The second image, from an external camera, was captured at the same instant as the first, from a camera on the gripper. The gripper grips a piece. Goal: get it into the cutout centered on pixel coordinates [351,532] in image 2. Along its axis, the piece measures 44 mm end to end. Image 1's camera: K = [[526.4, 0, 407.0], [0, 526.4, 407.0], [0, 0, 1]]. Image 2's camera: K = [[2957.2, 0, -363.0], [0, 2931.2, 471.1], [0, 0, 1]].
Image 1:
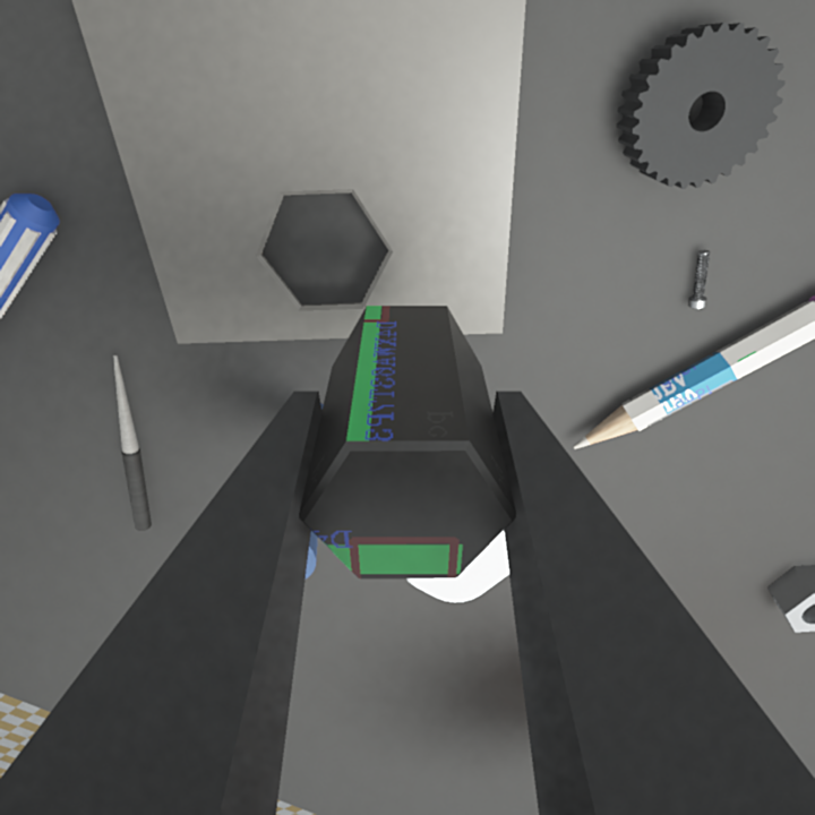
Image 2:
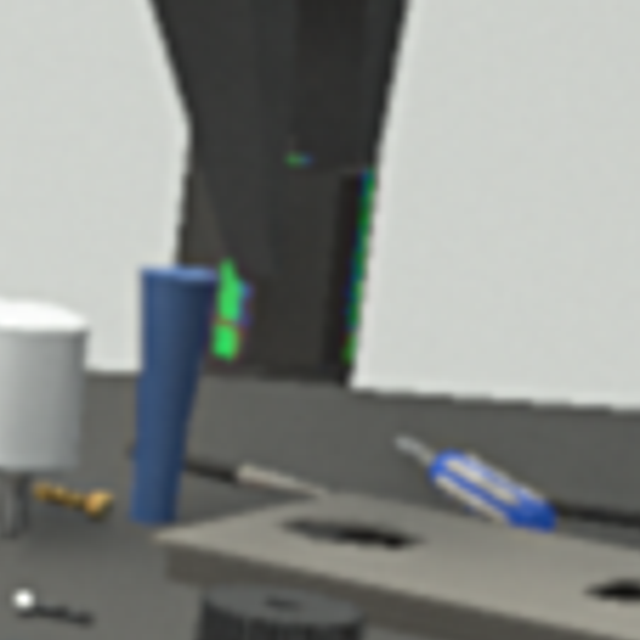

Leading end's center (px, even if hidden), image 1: (406, 363)
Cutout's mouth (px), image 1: (324, 253)
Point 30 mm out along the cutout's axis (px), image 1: (305, 297)
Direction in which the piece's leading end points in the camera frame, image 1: [0.00, -0.56, 0.83]
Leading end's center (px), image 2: (281, 360)
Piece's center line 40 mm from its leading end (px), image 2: (300, 180)
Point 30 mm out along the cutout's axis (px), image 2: (367, 402)
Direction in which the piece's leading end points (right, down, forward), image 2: [-0.07, 0.98, 0.18]
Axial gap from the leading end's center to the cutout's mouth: 39 mm
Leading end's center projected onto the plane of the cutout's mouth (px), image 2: (260, 532)
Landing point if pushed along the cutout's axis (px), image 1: (406, 293)
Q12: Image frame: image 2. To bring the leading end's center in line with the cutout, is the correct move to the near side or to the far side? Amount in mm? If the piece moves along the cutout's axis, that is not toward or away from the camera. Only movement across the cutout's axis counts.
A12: Far side, 14 mm
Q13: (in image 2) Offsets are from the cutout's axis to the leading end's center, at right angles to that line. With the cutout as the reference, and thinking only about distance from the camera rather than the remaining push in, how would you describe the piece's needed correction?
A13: Further from the camera
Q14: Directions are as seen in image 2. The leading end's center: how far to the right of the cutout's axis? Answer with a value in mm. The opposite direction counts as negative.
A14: -20
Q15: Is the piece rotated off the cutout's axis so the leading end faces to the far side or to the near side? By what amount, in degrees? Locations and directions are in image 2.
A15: 0°
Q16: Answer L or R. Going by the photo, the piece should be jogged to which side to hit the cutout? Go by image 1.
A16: L
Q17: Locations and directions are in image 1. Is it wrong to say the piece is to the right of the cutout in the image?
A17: No
